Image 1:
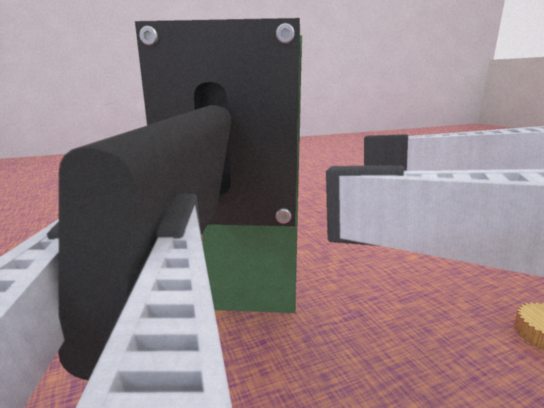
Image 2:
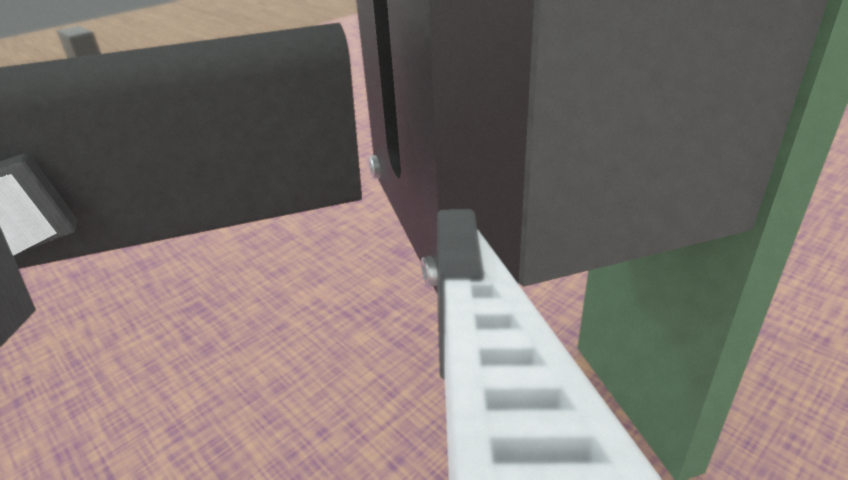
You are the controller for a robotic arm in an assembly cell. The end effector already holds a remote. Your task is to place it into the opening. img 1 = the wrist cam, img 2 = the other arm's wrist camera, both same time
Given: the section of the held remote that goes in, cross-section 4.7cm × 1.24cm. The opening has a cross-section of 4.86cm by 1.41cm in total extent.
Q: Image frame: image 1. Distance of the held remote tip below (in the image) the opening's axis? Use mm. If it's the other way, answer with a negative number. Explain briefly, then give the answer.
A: Leading end at (209, 163), opening at (212, 141)
Gap along the axis ≈ 9.6 mm
Pushed straight in, it lands at (214, 158)
Its miss has a component of 17.1 px toward the bottom of the picture
Scale that way ≈ 2.28 px/mm
Offset = 17.1 / 2.28 = 7.5 mm
Final answer: 7.5
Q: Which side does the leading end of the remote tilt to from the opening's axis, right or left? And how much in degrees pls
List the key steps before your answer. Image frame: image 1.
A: Leading end at (209, 163)
50 mm back along its center line: (169, 203)
If it were straight, that would be at (169, 203)
The difference has a component of 0.0 px right
At about 3.47 px/mm, that's 0.0 / 3.47 = 0.0 mm
Its tail end leans asin(0.0 / 50) = 0° that way
Final answer: 0°
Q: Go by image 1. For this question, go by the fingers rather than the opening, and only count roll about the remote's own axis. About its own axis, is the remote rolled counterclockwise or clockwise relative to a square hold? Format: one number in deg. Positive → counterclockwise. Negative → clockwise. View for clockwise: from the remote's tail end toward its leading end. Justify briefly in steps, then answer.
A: Across its leading end, its midline runs from (194, 160) to (223, 166)
Square in the fingers, that would run from (194, 163) to (224, 163)
So it's rolled about 12° clockwise
Final answer: -12
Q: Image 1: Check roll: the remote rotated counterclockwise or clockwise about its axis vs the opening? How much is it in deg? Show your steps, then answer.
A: Across its leading end, its midline runs from (194, 160) to (223, 166)
Matched to the opening, that would run from (194, 163) to (224, 163)
So it's rolled about 12° clockwise
Final answer: clockwise, 12°
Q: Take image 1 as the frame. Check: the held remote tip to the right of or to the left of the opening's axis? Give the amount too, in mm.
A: right, 0.1 mm
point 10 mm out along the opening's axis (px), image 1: (207, 145)
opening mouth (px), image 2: (387, 83)
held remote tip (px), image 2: (351, 120)
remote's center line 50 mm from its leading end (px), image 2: (129, 157)
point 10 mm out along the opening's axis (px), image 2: (345, 90)
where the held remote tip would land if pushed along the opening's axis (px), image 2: (389, 113)
